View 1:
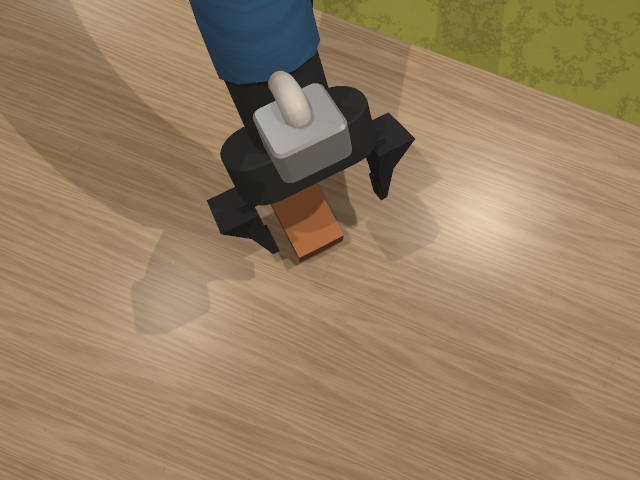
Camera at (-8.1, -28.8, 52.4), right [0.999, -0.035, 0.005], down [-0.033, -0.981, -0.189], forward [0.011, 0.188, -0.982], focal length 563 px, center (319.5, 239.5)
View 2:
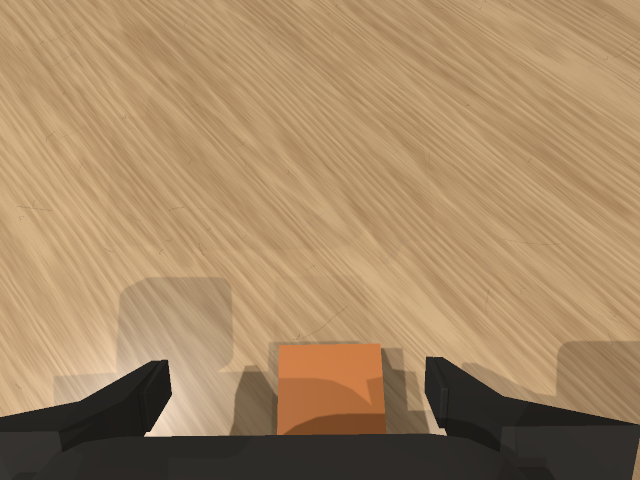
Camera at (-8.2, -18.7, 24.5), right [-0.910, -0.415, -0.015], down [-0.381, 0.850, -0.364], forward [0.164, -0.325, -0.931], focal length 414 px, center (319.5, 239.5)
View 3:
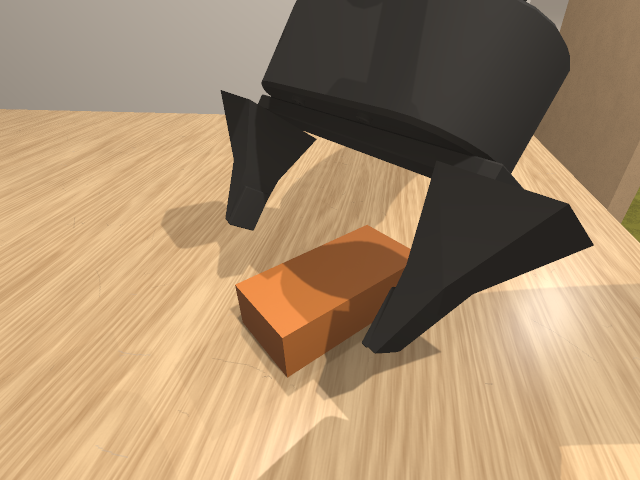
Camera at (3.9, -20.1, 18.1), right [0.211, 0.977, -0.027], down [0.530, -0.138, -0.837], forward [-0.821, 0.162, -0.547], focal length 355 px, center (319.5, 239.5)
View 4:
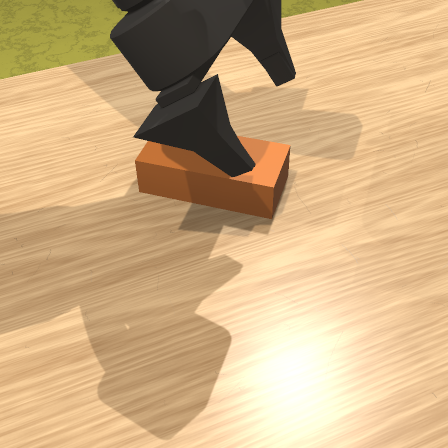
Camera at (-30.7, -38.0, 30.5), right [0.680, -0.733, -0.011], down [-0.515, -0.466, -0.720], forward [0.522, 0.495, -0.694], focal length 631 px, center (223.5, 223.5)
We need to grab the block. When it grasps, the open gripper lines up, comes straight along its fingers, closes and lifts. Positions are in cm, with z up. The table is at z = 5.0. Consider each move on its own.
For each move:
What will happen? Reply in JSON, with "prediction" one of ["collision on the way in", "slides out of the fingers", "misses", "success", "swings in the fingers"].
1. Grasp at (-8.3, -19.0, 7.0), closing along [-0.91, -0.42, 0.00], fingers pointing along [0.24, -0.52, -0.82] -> {"prediction": "success"}
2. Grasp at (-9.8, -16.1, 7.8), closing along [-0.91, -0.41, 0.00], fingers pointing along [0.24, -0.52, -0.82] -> {"prediction": "slides out of the fingers"}
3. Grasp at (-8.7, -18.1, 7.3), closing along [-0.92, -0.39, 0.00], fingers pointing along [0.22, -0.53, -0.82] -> {"prediction": "success"}
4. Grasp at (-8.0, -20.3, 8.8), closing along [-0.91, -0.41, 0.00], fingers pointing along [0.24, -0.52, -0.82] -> {"prediction": "misses"}
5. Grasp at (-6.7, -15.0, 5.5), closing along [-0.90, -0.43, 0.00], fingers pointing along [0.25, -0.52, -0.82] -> {"prediction": "collision on the way in"}
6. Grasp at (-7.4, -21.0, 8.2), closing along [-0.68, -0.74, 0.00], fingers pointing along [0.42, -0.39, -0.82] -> {"prediction": "misses"}
